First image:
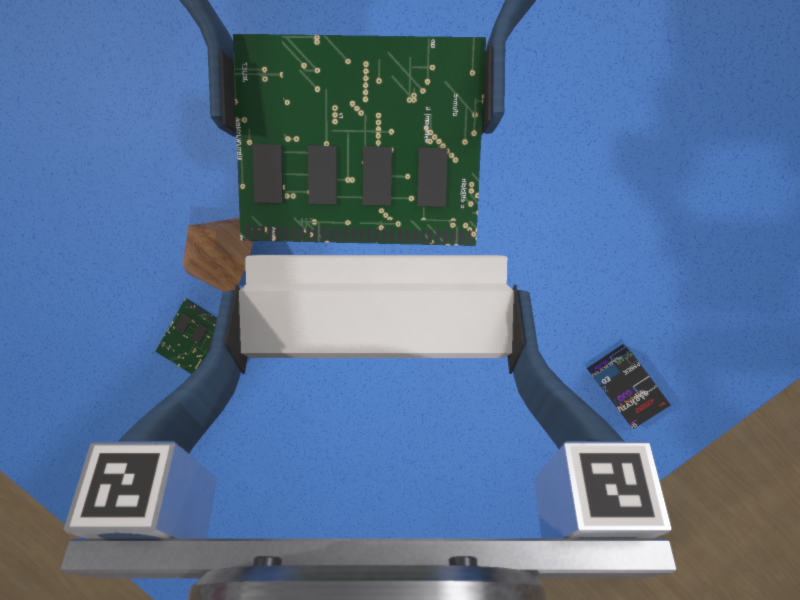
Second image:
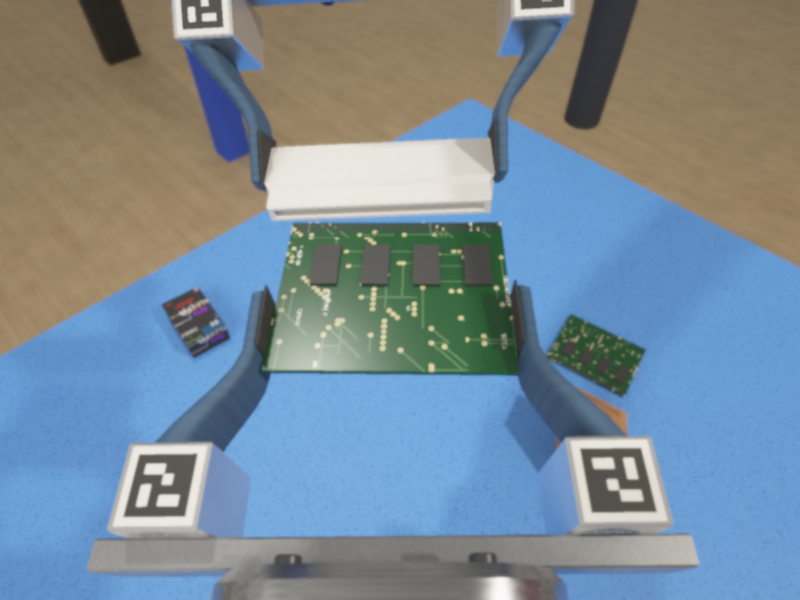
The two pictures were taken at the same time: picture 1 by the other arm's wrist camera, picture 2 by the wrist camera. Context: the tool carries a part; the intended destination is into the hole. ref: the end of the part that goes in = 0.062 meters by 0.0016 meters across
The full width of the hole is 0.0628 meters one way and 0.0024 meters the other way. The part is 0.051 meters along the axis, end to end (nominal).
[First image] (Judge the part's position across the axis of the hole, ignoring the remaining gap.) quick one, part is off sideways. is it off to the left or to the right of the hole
to the left

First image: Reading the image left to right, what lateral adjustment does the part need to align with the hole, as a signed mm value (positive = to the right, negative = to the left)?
+4.9 mm

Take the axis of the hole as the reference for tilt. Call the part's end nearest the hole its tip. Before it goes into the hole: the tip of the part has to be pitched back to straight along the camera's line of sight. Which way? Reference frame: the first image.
Toward the lens

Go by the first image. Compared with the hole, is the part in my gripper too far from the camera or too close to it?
It's too far from the camera.

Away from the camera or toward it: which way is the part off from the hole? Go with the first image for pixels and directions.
away

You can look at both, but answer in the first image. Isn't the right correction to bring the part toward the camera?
Yes
